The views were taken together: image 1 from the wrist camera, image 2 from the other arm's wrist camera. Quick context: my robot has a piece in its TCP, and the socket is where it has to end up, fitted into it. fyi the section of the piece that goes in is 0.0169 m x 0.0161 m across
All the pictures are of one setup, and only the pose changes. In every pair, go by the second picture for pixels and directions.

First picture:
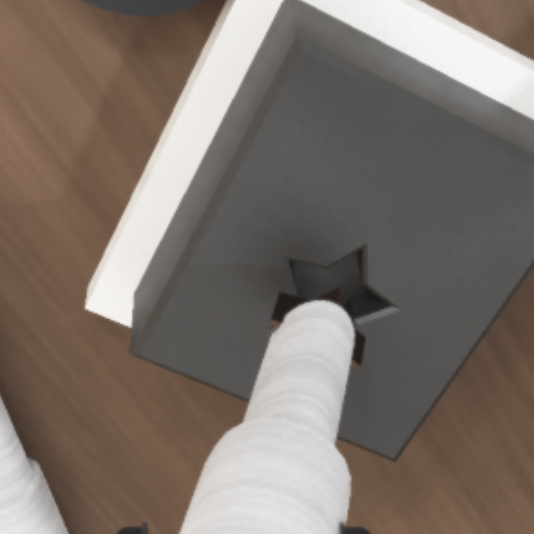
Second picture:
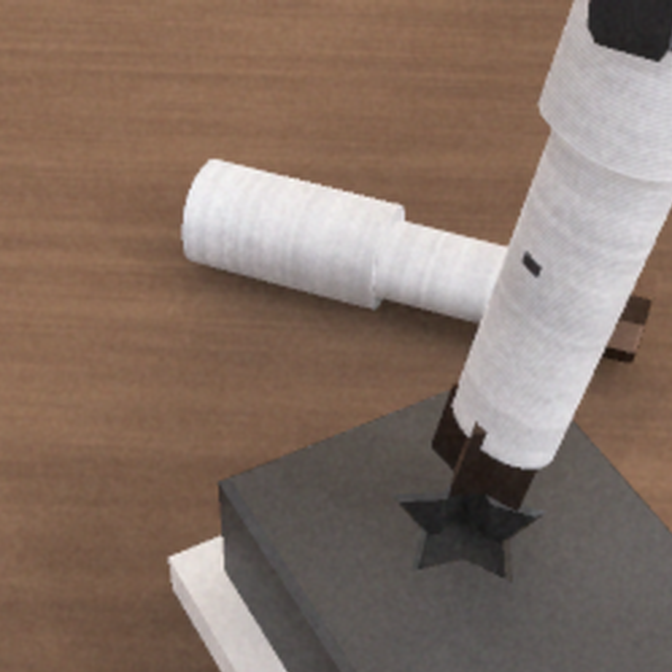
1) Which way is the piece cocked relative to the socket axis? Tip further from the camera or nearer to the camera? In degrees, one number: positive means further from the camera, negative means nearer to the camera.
-8

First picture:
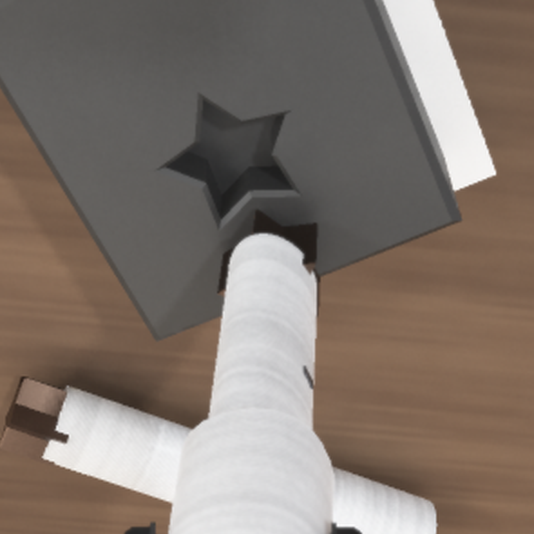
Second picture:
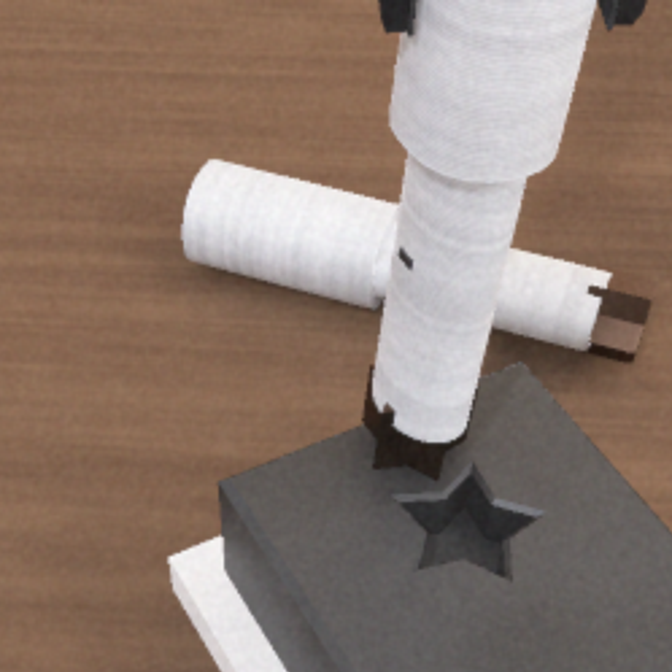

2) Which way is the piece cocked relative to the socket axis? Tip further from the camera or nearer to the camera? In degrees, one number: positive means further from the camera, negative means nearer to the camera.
-3

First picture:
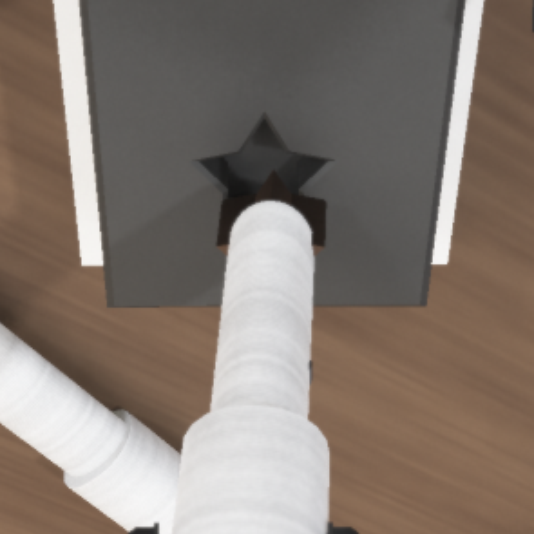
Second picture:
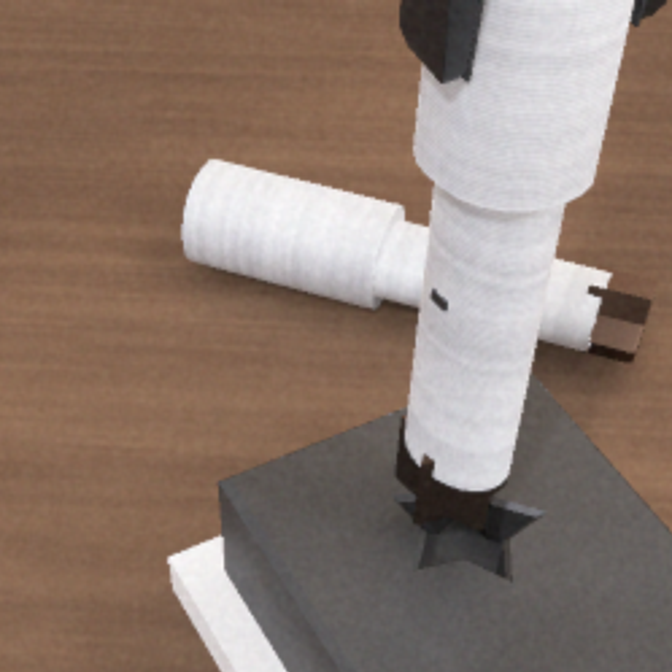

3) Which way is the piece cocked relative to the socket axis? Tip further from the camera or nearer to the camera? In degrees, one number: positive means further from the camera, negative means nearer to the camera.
-6
